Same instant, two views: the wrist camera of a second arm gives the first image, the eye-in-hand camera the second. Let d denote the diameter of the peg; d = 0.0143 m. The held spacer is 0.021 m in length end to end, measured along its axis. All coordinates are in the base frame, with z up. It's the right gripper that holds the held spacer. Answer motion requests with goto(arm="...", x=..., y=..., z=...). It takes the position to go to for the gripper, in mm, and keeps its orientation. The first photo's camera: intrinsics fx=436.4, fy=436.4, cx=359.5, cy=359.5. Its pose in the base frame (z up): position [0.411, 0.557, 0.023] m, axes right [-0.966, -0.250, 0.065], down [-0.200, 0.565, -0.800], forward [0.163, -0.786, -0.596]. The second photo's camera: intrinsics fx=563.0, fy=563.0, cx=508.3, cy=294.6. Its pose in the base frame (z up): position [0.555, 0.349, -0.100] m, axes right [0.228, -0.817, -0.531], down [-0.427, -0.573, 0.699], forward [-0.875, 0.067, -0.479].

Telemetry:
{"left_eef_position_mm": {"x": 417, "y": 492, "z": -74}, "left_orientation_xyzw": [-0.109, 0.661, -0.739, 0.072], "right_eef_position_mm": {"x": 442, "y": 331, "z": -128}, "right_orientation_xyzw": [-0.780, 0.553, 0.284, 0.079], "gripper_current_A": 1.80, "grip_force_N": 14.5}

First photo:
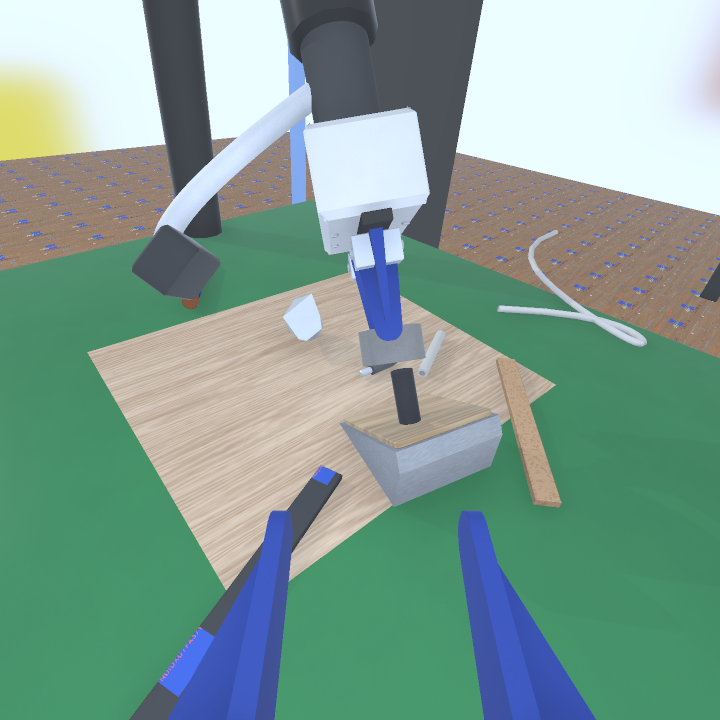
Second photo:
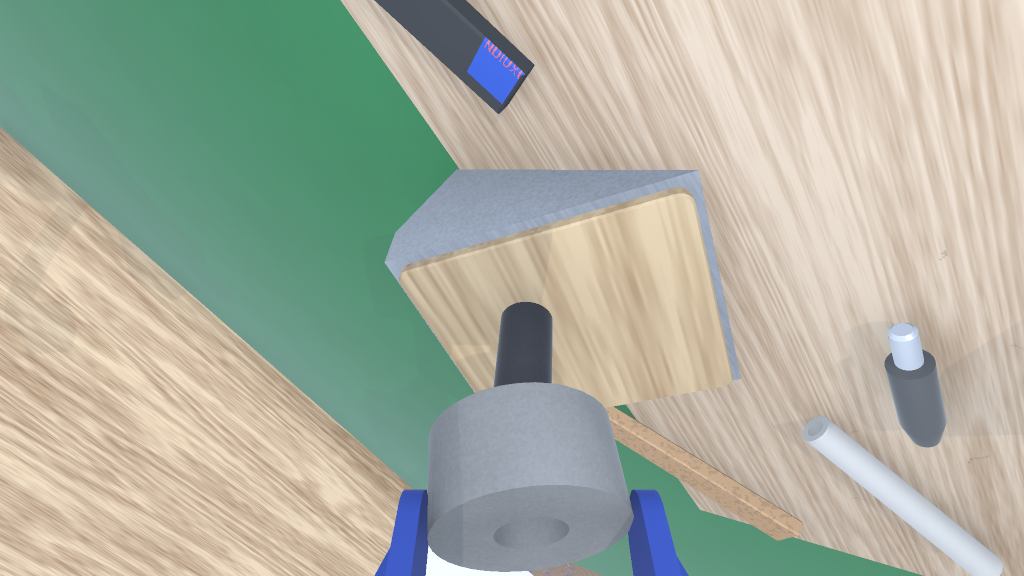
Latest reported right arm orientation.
[-0.780, 0.553, 0.284, 0.079]

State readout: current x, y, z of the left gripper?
{"x": 417, "y": 492, "z": -74}

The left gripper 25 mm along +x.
goto(arm="left", x=442, y=492, z=-74)
